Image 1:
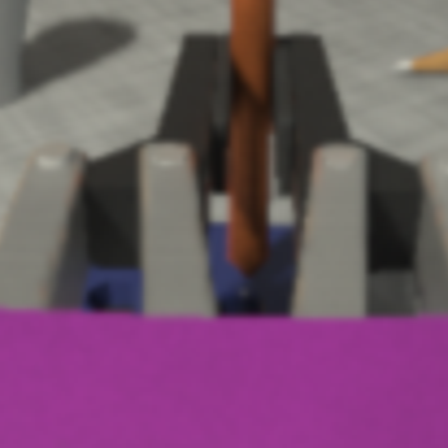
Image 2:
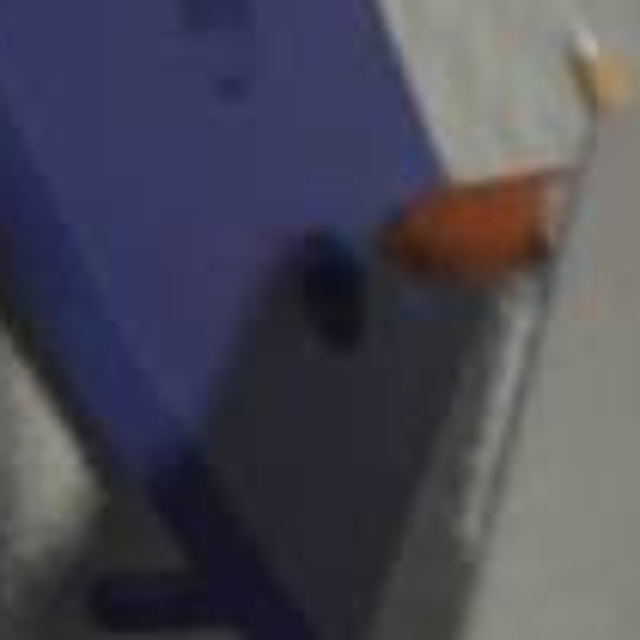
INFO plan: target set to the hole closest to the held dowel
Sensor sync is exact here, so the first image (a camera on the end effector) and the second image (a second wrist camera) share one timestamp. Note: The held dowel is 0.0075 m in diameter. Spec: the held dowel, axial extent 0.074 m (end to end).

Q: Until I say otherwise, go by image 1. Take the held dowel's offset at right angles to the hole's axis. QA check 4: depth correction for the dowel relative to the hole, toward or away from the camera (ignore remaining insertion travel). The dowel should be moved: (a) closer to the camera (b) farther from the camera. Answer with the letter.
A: a
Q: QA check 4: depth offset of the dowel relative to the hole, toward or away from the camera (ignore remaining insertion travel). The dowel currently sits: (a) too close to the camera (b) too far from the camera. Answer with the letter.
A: b
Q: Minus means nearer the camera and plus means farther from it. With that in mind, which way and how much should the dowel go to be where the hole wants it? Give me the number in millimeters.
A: -8 mm
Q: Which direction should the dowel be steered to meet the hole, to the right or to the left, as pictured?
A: It should be steered to the left.
